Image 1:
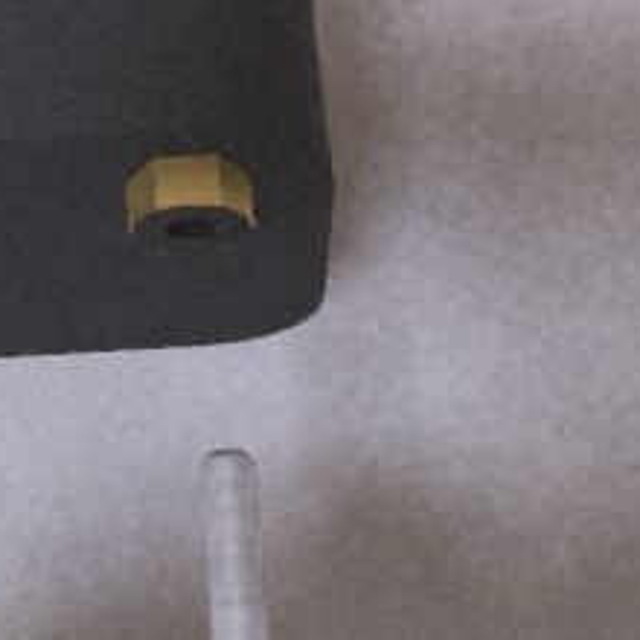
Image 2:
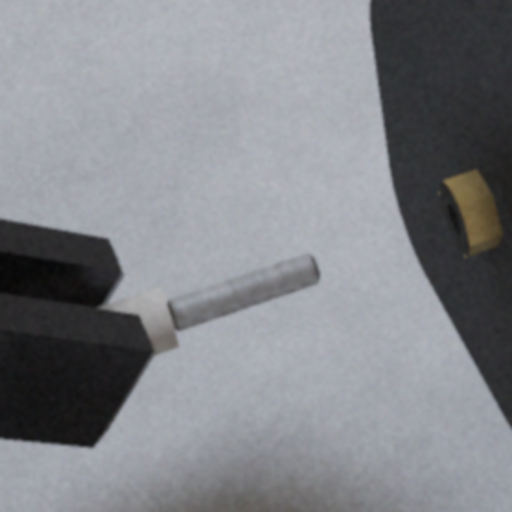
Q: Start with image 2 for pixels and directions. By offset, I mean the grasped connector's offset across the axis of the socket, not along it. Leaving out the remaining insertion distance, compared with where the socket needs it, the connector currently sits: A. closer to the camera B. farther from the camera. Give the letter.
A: A
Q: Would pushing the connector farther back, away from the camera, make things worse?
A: No
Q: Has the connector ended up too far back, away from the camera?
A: No
